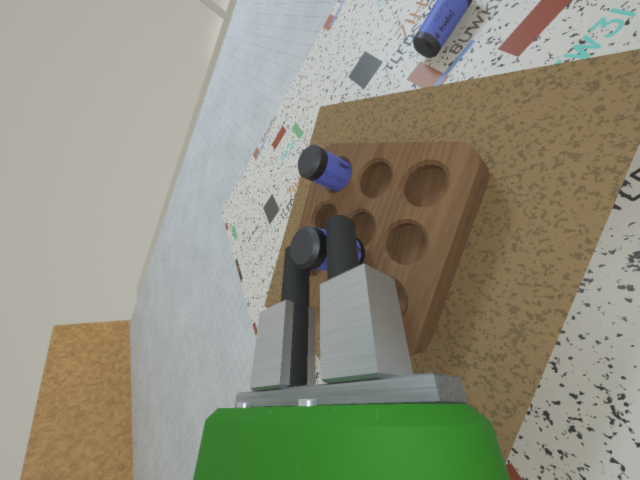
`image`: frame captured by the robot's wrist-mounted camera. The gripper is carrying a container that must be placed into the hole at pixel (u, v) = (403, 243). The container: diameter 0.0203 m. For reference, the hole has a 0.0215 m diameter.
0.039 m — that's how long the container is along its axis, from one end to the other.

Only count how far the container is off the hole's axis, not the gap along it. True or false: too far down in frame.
True
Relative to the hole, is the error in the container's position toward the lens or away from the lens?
Away from the lens
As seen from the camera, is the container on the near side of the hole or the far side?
far
